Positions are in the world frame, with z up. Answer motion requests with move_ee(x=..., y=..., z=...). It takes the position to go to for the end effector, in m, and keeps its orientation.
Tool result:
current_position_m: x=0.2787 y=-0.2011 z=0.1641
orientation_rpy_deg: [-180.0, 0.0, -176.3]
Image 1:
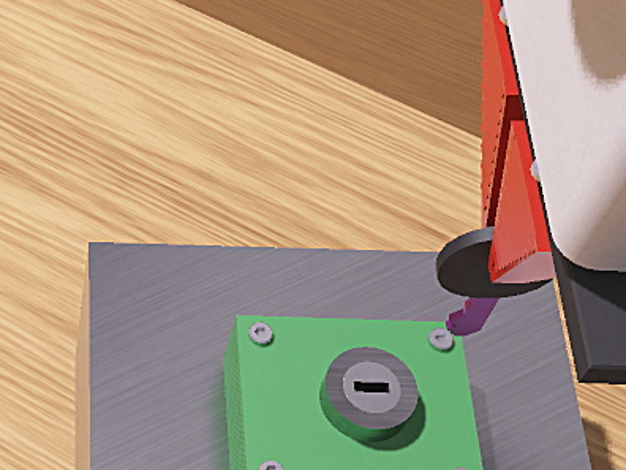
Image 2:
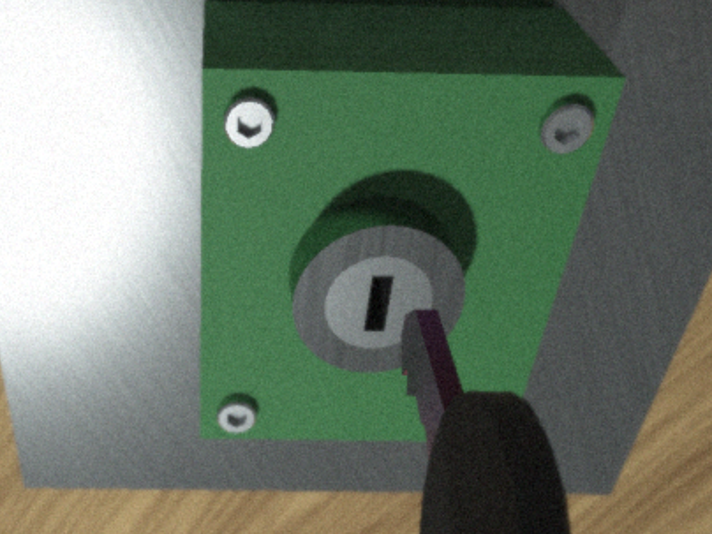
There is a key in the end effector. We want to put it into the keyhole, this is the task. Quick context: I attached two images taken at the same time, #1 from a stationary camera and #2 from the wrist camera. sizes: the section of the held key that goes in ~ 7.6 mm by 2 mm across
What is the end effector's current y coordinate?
-0.2011
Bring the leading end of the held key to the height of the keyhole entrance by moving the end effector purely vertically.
move_ee(x=0.2787, y=-0.2011, z=0.1388)
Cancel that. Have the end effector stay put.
move_ee(x=0.2787, y=-0.2011, z=0.1641)
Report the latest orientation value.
[-180.0, 0.0, -176.3]
